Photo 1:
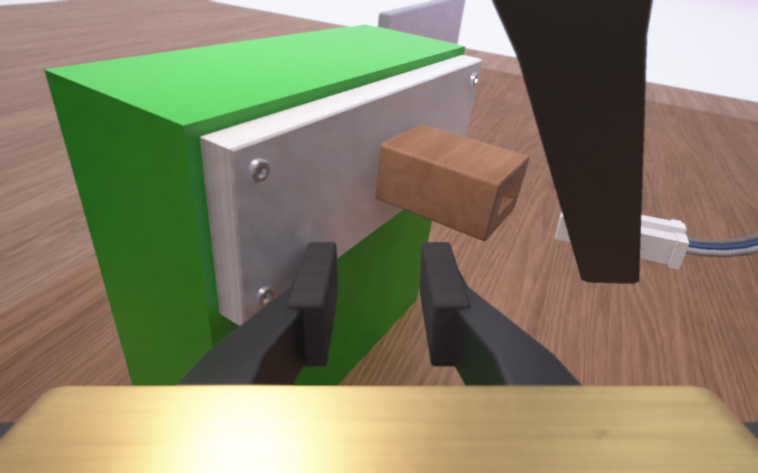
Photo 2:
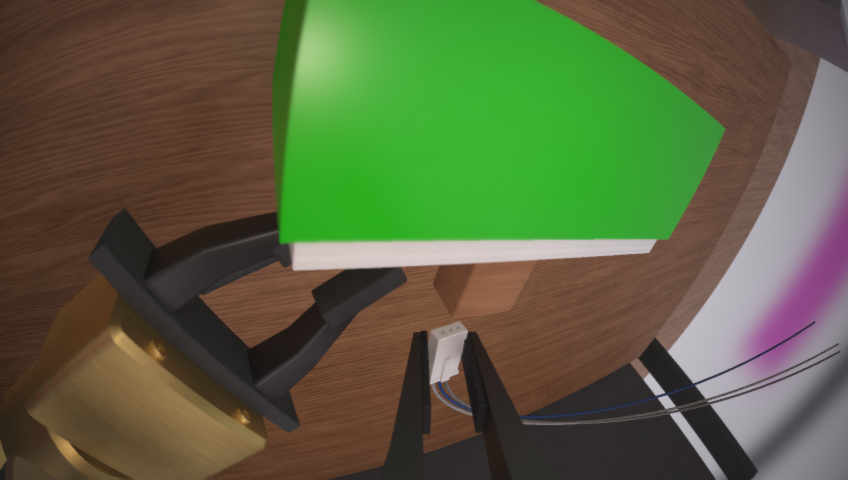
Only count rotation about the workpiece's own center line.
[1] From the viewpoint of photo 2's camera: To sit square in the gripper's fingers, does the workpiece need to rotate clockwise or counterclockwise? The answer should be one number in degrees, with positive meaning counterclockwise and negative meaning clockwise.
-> -28
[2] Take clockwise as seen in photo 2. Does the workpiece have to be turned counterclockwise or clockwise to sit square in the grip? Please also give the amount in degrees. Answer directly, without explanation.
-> 28° clockwise
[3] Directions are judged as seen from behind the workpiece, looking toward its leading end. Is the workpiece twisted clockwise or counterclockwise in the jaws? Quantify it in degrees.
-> 28° clockwise
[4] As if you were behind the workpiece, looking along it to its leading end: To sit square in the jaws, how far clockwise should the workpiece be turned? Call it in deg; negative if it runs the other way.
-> -28
